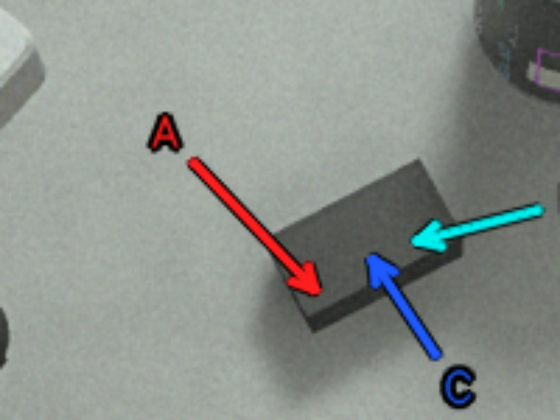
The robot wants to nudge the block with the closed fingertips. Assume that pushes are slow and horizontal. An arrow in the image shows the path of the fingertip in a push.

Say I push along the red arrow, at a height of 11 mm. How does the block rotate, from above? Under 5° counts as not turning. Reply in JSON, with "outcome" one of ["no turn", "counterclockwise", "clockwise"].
{"outcome": "counterclockwise"}
